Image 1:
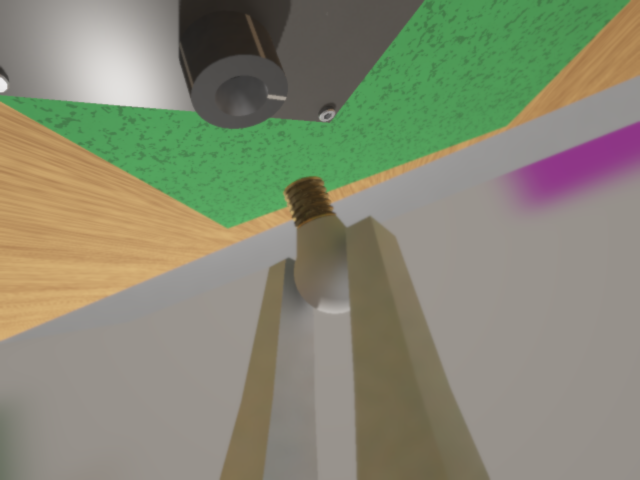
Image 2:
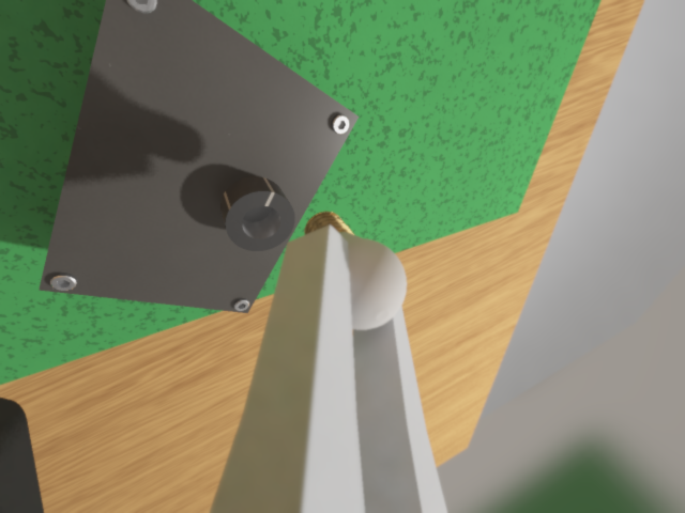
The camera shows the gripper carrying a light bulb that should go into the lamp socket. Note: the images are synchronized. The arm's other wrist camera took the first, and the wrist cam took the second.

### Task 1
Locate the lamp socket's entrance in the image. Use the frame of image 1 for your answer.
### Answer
[242, 97]

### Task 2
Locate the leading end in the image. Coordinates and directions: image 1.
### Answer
[302, 186]

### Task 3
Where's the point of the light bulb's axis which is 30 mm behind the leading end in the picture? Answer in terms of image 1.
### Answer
[341, 289]

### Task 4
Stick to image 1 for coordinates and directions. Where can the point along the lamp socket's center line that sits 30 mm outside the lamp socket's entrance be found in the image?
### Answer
[280, 207]

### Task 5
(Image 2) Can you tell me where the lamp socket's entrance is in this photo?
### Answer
[261, 223]

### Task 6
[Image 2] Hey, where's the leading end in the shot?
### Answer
[322, 228]

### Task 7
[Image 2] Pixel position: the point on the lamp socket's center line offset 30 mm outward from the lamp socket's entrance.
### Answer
[287, 278]

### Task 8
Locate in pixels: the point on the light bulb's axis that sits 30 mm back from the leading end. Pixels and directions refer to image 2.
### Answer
[370, 297]

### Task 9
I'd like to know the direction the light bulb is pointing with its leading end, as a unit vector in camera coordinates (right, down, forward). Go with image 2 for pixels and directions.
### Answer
[-0.40, -0.58, 0.71]

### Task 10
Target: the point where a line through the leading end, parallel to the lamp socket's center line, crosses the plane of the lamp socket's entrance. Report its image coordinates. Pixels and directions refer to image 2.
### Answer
[299, 196]

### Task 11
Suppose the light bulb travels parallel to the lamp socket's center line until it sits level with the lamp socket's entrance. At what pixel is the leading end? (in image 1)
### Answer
[279, 122]

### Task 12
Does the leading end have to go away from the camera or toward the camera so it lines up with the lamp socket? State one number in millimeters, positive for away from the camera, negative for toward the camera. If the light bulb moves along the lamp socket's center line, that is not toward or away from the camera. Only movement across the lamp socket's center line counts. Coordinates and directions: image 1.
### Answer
-14.1

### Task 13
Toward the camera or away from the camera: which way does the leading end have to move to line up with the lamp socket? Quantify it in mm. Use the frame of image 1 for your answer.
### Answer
toward, 14.1 mm
